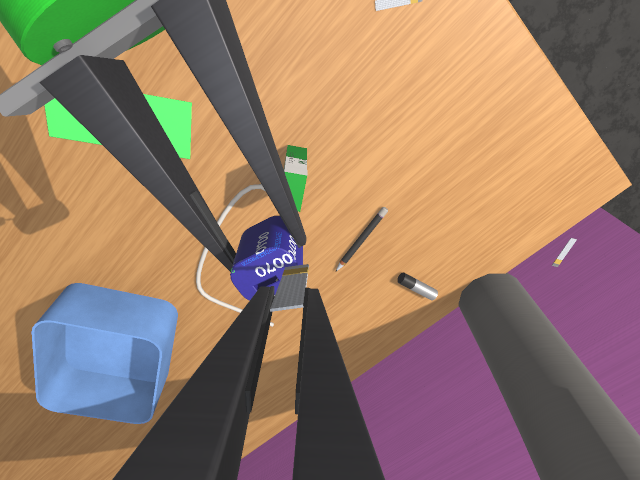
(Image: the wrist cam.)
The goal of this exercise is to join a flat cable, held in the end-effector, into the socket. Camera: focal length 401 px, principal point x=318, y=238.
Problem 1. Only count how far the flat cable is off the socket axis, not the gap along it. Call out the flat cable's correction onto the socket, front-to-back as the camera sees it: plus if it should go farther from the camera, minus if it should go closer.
+9.8 mm

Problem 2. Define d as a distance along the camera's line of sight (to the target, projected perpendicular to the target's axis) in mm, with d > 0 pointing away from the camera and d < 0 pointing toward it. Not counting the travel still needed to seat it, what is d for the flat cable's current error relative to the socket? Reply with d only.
-9.8

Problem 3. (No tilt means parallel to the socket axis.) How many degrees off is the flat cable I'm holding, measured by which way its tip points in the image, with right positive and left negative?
4.2°

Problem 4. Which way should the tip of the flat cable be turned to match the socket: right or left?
Left

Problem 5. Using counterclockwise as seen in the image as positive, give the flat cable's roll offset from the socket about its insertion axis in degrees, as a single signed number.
-20.1

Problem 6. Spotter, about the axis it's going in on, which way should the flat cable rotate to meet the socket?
Counterclockwise

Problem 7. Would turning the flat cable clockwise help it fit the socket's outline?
No.

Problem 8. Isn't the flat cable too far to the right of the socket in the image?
Yes

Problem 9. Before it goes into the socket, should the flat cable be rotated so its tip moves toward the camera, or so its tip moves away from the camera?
It should be rotated so its tip moves toward the camera.

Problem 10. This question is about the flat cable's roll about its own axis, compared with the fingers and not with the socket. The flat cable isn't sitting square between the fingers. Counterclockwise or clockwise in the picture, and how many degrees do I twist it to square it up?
Clockwise, 10.3°

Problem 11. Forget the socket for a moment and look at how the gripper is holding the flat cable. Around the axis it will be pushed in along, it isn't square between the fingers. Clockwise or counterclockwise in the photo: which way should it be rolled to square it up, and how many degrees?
clockwise, 10.3 degrees

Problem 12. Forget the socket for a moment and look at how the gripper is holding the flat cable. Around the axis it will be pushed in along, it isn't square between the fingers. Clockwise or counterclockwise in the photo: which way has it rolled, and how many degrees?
counterclockwise, 10.3 degrees
